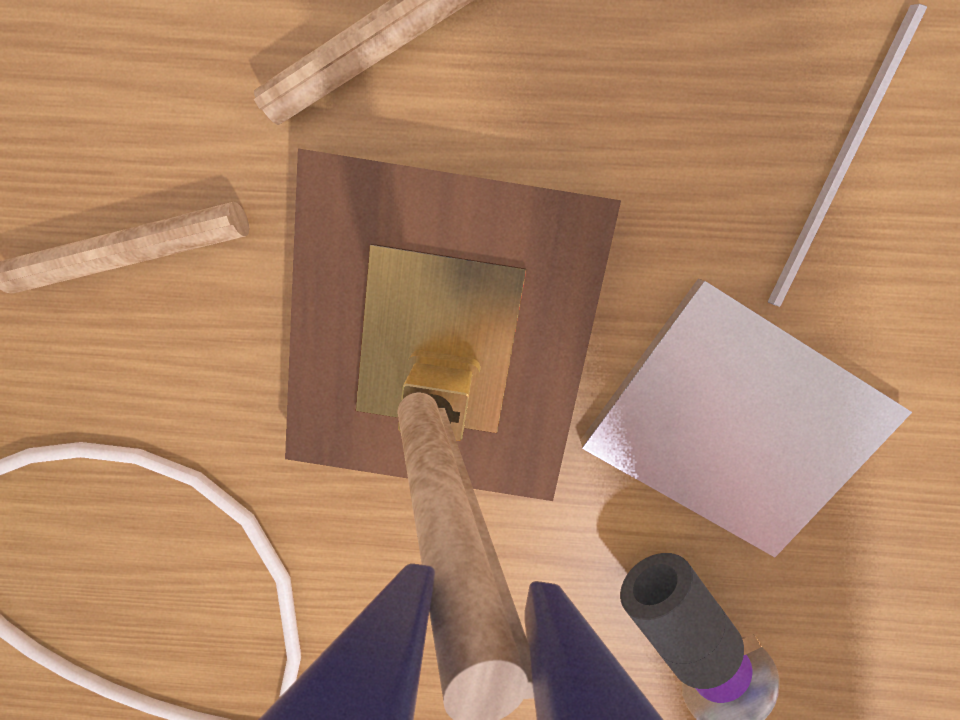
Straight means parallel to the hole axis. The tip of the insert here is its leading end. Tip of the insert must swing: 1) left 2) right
2
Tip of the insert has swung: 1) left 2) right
1
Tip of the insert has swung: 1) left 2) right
1
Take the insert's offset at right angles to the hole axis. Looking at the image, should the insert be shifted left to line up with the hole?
No
